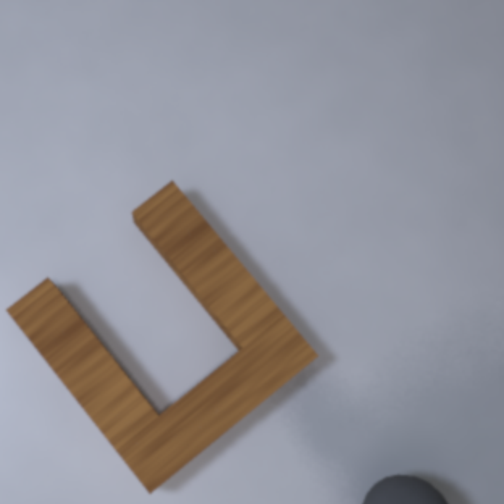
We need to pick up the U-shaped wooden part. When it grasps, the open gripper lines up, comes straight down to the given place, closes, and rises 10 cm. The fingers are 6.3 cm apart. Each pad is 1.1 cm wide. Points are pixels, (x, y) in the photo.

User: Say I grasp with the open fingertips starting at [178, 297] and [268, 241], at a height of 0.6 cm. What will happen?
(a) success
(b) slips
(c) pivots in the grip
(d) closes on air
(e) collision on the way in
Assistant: a
